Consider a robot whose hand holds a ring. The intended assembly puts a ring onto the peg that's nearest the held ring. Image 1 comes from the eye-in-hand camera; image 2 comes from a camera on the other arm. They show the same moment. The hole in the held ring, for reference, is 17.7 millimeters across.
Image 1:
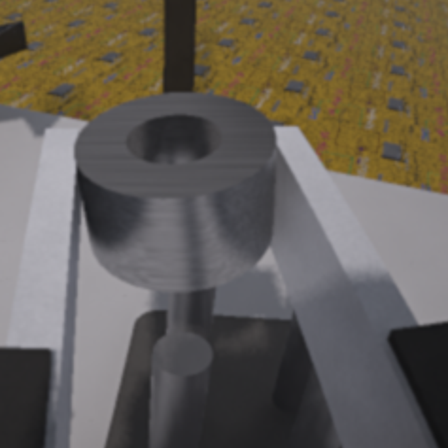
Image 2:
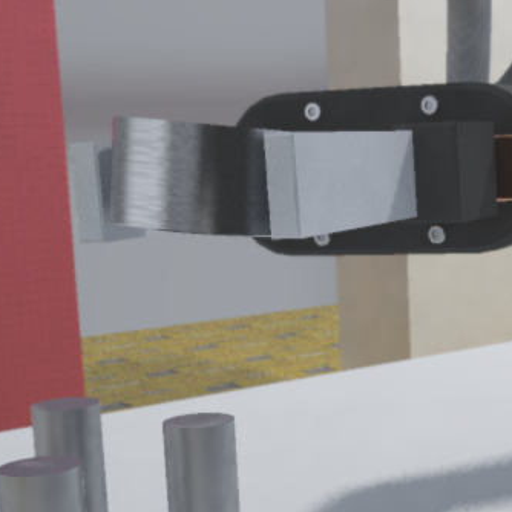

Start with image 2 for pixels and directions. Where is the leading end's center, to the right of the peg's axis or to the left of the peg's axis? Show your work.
Leading end at (203, 227), peg at (198, 420)
Gap along the axis ≈ 40.4 mm
Pushed straight on, it lands at (215, 418)
Its miss has a component of 17.0 px right
Scale that way ≈ 4.9 px/mm
Offset = 17.0 / 4.9 = 3.5 mm
Answer: right
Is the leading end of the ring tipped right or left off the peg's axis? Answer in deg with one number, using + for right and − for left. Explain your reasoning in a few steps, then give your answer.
Leading end at (203, 227)
20 mm back along its center line: (208, 129)
If it were straight, that would be at (197, 129)
The difference has a component of 11.0 px right
At about 5.07 px/mm, that's 11.0 / 5.07 = 2.2 mm
Its top leans asin(2.2 / 20) = 6° that way, so its leading end points left
Answer: -6
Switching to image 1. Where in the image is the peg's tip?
(182, 353)
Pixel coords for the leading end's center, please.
(180, 227)
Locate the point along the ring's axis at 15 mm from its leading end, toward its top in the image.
(176, 165)
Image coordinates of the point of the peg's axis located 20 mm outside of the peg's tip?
(187, 294)
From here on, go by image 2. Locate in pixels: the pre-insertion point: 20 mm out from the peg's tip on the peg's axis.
(192, 326)
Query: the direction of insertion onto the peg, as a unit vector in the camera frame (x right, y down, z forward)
[0.02, 0.99, 0.16]
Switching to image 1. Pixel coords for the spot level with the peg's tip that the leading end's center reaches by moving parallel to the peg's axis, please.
(172, 360)
